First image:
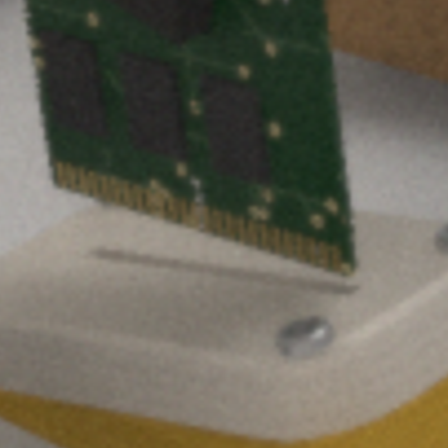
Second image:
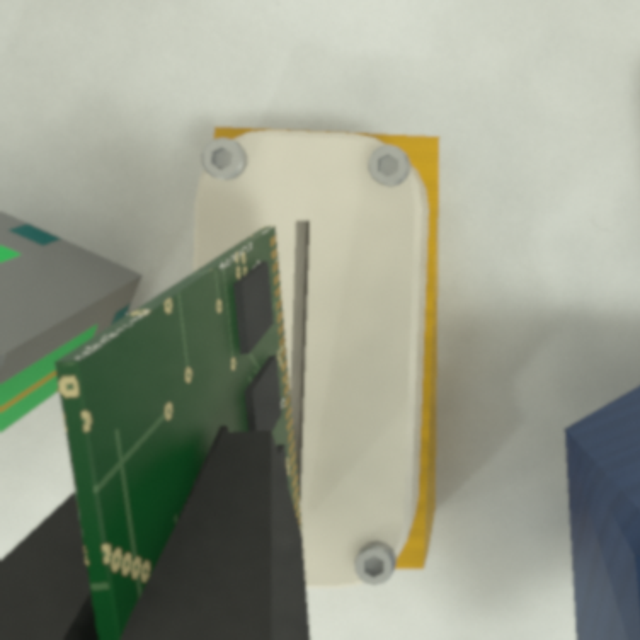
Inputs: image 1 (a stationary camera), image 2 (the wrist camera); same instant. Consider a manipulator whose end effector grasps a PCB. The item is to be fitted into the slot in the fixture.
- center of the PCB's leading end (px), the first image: [202, 229]
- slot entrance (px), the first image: [218, 270]
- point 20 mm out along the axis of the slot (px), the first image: [166, 126]
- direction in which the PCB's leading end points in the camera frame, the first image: [0.05, 0.82, 0.56]
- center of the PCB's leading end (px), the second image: [284, 384]
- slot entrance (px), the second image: [297, 375]
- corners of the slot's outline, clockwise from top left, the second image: [295, 220], [310, 220], [299, 529], [285, 528]
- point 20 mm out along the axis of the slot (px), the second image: [253, 405]
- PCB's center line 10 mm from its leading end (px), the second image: [269, 411]
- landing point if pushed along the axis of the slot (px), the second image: [296, 376]
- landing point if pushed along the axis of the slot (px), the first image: [217, 271]

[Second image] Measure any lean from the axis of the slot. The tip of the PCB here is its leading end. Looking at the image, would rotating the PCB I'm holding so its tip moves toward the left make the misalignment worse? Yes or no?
Yes

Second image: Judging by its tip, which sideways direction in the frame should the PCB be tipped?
Right

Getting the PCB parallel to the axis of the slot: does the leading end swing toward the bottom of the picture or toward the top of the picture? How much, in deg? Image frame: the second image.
10° down

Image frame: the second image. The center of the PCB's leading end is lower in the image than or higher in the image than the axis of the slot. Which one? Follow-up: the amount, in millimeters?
0.2 mm lower

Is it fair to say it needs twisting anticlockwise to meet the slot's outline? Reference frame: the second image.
No

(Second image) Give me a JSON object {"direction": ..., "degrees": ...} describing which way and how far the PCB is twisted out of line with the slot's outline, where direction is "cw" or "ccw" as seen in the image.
{"direction": "ccw", "degrees": 4}
